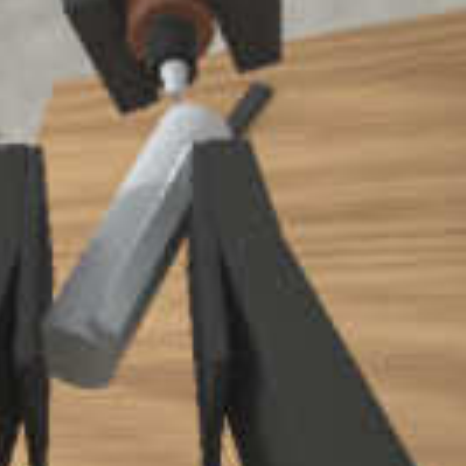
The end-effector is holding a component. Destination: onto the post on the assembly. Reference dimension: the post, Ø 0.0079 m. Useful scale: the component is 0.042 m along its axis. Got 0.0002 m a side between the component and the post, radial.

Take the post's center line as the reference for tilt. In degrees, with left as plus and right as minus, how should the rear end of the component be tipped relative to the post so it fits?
-23°
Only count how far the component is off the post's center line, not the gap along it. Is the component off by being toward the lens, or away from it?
Toward the lens, 1.3 mm.
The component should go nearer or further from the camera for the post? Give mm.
Further, 1.3 mm.
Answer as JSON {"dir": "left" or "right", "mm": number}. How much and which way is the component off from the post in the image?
{"dir": "right", "mm": 2.4}
